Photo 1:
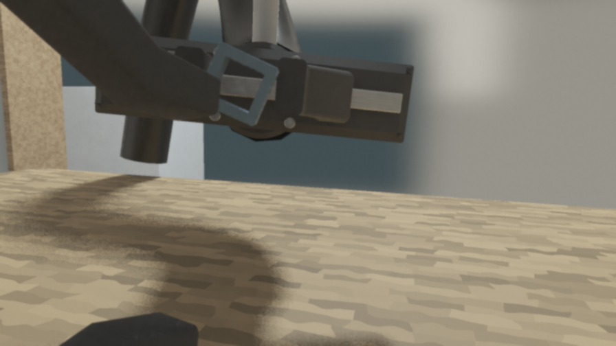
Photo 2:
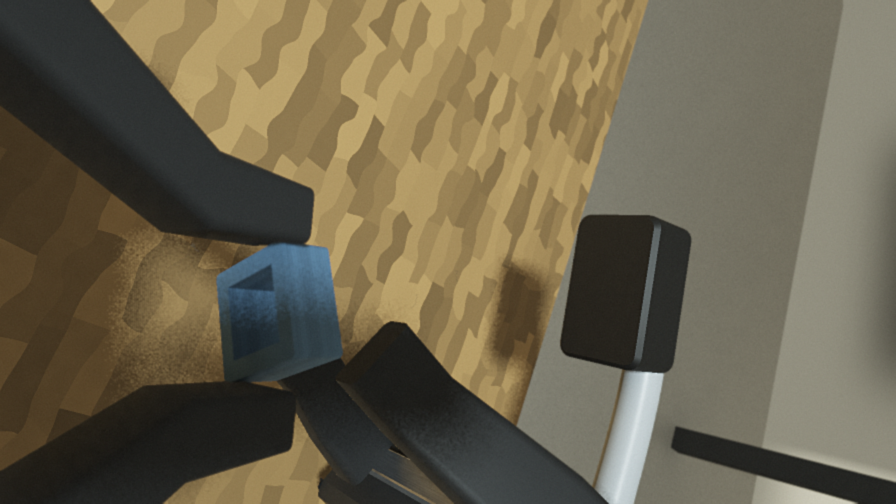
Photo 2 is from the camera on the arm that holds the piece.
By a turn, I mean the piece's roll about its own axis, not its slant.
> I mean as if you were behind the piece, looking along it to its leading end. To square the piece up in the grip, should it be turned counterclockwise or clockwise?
Clockwise
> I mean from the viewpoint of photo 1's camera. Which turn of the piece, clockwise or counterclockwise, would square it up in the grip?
Counterclockwise
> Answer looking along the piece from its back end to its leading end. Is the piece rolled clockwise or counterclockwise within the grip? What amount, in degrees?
Counterclockwise, 18.9 degrees
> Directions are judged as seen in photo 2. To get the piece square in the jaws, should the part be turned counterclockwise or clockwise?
Clockwise
